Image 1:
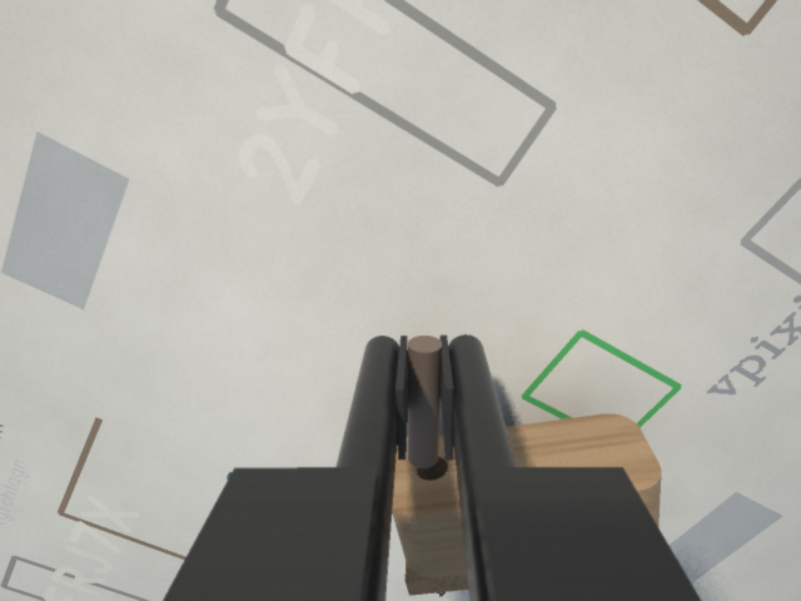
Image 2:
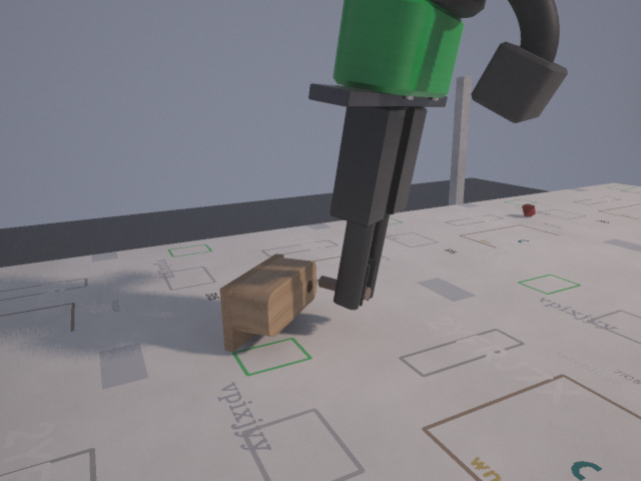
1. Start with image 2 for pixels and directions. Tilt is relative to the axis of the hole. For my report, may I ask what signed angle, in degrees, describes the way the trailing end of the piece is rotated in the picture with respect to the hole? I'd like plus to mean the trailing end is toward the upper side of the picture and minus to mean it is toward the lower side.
-6°
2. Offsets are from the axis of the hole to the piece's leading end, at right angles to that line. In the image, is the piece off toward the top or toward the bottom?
Top
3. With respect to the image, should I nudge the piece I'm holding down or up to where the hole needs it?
down
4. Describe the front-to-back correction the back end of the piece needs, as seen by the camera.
Leaning away from the camera
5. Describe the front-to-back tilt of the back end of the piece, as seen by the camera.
Leaning toward the camera
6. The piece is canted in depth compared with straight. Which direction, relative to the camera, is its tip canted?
Away from the camera
